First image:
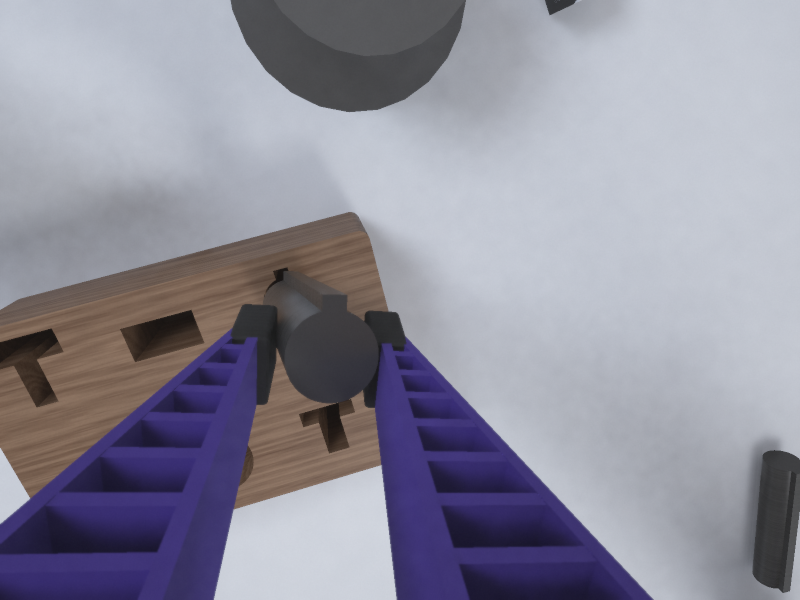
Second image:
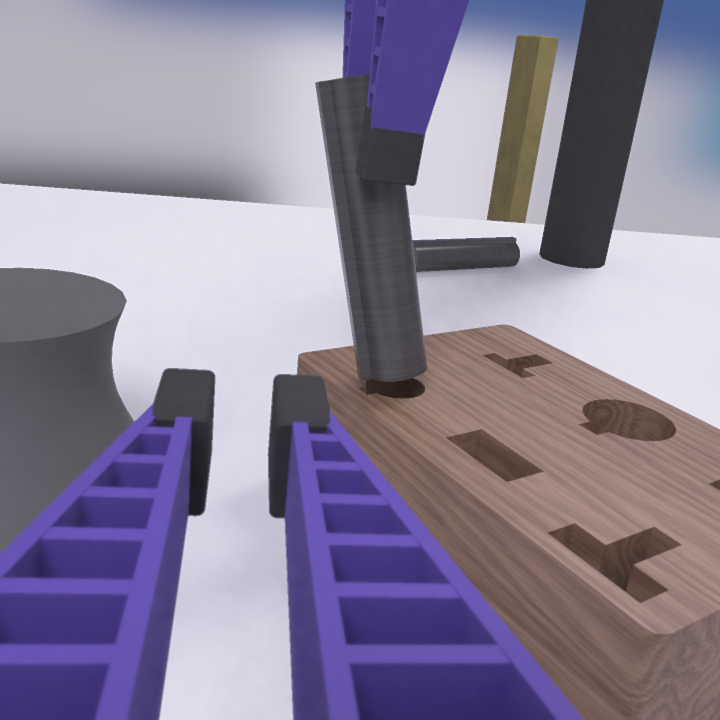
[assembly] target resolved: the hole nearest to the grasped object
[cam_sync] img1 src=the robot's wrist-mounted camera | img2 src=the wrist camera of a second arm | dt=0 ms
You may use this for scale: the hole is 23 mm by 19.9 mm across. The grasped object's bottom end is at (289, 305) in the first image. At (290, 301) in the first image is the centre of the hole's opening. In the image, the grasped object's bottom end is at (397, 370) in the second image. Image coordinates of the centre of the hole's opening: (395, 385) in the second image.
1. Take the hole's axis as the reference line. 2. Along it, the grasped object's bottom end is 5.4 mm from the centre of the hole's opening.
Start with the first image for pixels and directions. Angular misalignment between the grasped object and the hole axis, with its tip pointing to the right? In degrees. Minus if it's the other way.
-6
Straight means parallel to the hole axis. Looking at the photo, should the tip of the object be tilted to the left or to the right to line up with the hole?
To the right.
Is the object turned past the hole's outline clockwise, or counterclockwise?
clockwise
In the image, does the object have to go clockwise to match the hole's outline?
No.
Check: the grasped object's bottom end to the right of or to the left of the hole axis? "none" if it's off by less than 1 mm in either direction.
none
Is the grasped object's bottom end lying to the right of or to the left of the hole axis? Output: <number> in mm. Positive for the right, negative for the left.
-0.1
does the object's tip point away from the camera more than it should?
yes
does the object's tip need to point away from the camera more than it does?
no
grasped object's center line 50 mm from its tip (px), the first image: (306, 326)
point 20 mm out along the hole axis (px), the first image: (288, 319)
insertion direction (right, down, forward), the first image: [-0.16, -0.31, 0.94]
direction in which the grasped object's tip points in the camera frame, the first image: [-0.29, -0.10, 0.95]
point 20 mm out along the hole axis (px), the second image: (402, 328)
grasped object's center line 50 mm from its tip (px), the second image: (378, 218)
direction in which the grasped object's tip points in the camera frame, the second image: [0.14, 0.94, 0.31]
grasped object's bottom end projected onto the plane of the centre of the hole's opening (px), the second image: (395, 385)
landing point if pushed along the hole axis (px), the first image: (290, 301)
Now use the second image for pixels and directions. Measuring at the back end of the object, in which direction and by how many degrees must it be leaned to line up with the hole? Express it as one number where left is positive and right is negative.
-14°
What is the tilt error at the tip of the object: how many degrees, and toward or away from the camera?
3° toward the camera
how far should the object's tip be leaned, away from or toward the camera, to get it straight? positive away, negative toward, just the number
+3°
